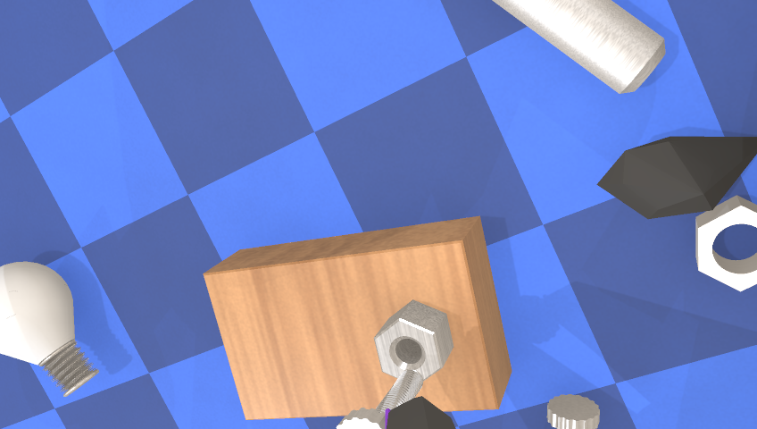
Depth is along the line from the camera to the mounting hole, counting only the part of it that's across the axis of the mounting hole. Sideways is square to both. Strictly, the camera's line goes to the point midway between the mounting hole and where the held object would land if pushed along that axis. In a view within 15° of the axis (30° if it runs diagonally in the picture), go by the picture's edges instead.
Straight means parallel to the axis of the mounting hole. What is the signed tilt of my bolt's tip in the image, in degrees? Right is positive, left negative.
2°

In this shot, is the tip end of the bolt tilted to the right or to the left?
It's tilted to the right.

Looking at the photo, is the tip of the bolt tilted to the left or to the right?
To the right.

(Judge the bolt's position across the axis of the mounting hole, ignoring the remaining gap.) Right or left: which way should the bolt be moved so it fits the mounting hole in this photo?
left
